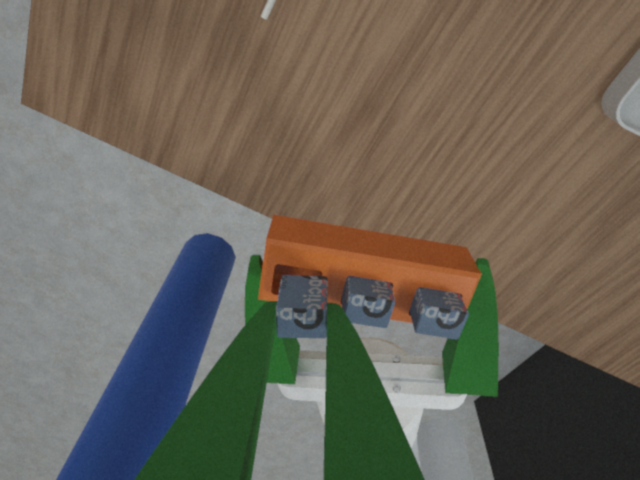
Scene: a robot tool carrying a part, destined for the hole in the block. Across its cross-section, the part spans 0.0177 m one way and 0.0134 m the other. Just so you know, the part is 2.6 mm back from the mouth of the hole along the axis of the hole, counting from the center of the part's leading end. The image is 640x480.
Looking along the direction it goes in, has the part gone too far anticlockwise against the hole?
Yes

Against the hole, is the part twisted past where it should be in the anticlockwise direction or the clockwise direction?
anticlockwise

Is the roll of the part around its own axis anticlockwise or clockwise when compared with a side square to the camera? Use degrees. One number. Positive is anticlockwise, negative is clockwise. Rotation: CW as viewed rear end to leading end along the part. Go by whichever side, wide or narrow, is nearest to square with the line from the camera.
4

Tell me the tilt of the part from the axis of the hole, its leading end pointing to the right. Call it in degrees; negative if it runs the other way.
0

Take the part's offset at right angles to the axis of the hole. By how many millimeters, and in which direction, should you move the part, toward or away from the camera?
0.7 mm toward the camera
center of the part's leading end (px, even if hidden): [304, 289]
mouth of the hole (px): [296, 282]
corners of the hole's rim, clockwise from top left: [274, 263], [323, 271], [316, 301], [270, 294]
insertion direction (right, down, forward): [0.03, -0.47, 0.88]
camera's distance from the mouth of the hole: 17.3 cm
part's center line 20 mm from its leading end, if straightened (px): [301, 321]
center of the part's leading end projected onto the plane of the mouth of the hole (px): [304, 285]
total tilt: 1 degree
